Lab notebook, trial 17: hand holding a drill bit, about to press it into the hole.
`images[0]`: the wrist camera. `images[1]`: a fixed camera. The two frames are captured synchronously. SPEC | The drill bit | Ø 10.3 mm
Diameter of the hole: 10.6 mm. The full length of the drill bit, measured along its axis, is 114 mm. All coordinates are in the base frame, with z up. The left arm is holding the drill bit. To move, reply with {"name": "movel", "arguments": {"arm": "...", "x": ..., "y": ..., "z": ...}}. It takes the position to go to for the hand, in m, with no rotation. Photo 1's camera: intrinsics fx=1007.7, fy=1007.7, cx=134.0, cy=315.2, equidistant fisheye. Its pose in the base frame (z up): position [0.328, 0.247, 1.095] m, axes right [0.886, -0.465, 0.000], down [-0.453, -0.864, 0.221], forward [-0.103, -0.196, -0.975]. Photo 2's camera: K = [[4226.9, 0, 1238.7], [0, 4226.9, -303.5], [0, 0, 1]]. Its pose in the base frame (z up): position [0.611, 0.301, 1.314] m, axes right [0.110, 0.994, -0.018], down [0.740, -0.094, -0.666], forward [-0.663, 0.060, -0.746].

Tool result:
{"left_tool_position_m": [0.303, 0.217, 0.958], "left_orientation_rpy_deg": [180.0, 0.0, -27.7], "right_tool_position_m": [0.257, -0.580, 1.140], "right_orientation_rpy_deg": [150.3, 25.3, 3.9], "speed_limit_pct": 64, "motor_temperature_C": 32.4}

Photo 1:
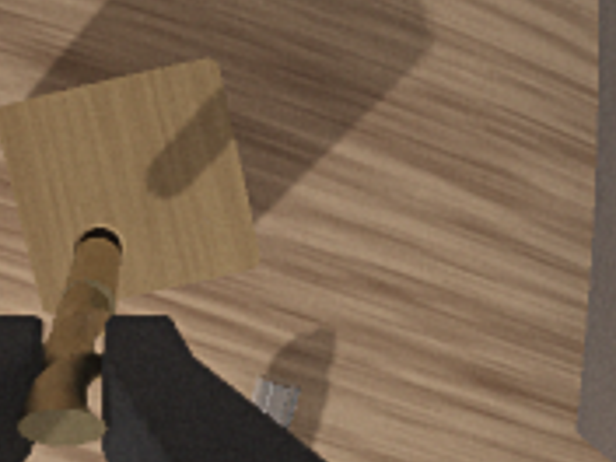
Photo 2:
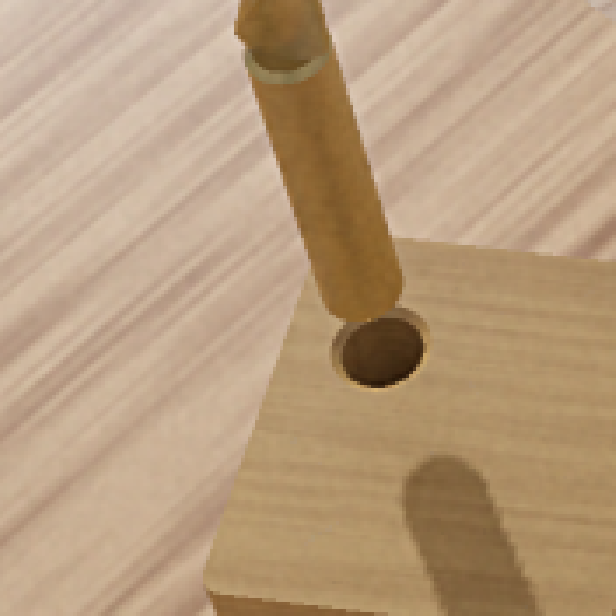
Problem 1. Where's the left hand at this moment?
[0.303, 0.217, 0.958]
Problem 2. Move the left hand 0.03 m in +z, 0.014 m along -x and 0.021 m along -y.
{"name": "movel", "arguments": {"arm": "left", "x": 0.289, "y": 0.196, "z": 0.988}}
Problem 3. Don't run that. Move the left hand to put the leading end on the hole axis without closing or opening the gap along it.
{"name": "movel", "arguments": {"arm": "left", "x": 0.303, "y": 0.217, "z": 0.958}}
